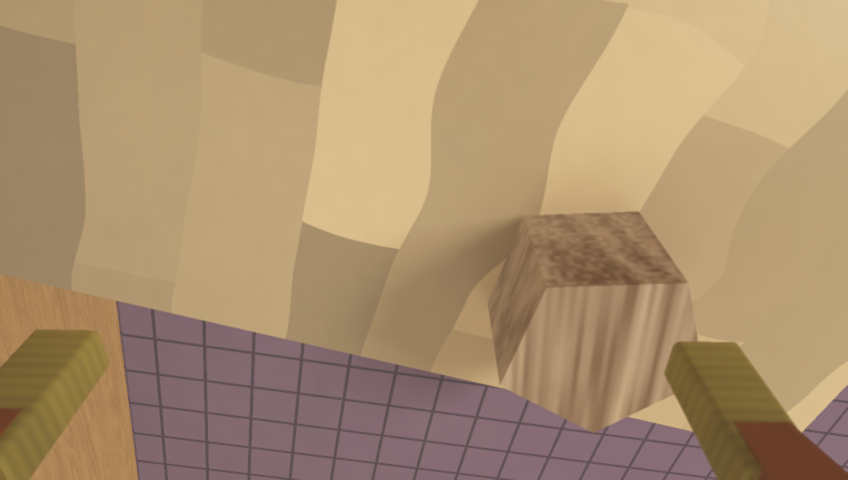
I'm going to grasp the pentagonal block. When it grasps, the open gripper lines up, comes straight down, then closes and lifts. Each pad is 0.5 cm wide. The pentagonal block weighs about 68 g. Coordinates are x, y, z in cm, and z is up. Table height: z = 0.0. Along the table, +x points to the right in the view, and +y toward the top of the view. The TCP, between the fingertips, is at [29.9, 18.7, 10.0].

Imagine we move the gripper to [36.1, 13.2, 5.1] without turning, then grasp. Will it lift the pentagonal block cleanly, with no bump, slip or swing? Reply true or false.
false
